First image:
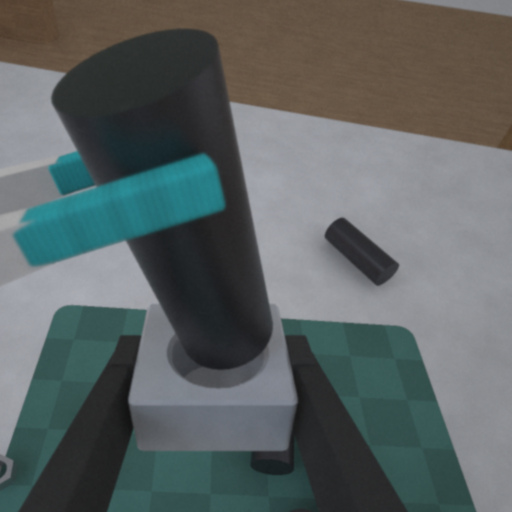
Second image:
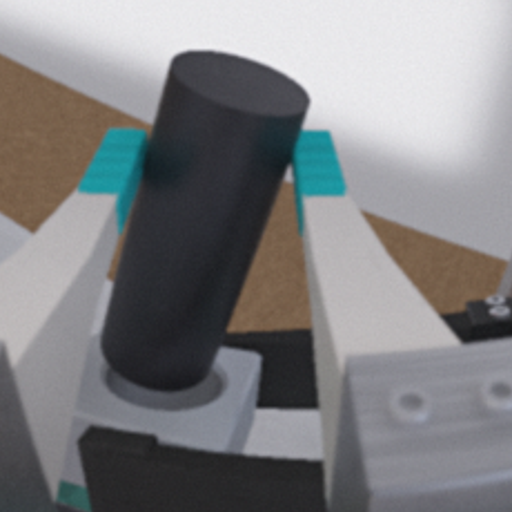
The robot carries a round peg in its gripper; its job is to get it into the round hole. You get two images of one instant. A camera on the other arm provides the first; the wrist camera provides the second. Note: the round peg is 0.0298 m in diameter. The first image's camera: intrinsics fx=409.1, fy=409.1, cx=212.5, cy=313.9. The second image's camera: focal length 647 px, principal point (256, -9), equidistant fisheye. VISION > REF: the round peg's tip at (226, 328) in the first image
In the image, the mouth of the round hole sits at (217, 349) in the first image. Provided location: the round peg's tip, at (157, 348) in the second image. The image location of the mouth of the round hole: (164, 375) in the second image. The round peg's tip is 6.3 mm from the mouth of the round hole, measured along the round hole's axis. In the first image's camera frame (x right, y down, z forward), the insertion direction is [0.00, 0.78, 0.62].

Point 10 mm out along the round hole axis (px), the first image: (218, 326)
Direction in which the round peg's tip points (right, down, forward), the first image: [0.23, 0.59, 0.78]
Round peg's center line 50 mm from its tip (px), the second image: (205, 195)
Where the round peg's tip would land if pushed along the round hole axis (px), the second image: (156, 368)
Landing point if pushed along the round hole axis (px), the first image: (225, 343)

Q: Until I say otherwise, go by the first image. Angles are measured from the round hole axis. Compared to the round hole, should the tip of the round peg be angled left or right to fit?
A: Left.

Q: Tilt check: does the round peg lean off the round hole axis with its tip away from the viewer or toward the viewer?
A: Away

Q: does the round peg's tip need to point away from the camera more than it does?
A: no

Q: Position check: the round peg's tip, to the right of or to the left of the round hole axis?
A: Right

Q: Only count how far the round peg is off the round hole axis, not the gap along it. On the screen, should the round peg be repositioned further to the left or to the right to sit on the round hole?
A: It should be repositioned further to the left.

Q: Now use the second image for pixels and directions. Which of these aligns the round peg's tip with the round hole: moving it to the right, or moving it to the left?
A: Right
